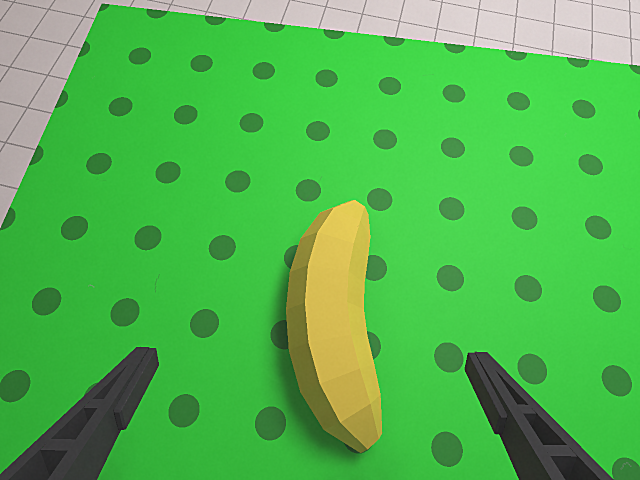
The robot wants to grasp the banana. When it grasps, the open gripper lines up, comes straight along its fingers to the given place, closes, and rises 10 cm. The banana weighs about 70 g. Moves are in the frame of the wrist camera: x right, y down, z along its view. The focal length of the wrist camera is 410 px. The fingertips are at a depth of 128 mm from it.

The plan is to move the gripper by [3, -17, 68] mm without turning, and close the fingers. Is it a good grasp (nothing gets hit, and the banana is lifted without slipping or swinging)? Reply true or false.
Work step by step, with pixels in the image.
Open fingertips: [221, 280] and [422, 283]
Their height above the table: 12 mm
Way in: clear.
The fingers overlap it by 30 mm from their tips.
Width at the pads: 35 mm
Once gripped, the pads press on it head-on.
Weight: about 70 g
Center of mass: [333, 309]
The pads can hold that.
Answer: true

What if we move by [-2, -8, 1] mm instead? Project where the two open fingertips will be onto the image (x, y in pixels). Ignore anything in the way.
[153, 329] and [459, 333]

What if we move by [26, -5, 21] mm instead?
[252, 325] and [516, 329]
